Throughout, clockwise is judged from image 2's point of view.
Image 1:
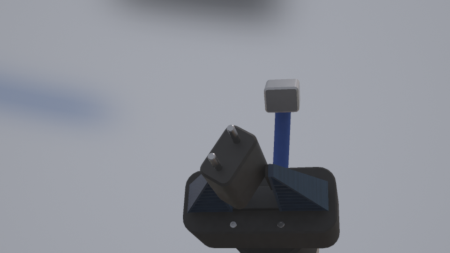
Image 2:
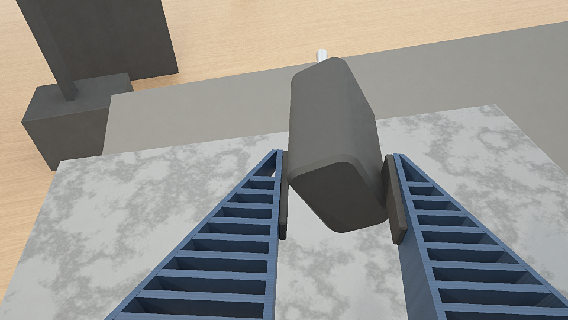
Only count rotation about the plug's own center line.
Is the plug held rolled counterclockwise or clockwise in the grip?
Counterclockwise

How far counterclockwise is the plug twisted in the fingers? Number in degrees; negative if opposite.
+31
